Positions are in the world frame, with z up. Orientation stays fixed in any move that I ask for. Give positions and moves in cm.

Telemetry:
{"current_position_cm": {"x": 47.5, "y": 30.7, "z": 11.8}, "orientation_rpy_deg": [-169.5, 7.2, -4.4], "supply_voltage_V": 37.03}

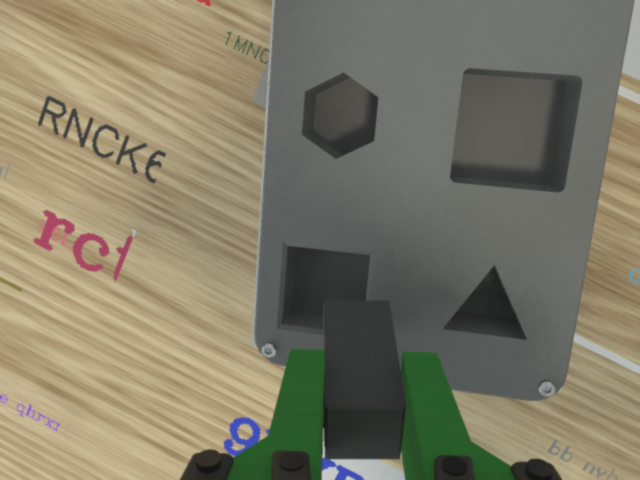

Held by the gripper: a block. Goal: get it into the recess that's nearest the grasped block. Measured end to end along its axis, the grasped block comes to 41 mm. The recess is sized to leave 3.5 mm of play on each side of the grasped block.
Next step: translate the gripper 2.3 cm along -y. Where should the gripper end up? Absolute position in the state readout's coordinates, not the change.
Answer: {"x": 47.5, "y": 28.4, "z": 11.8}
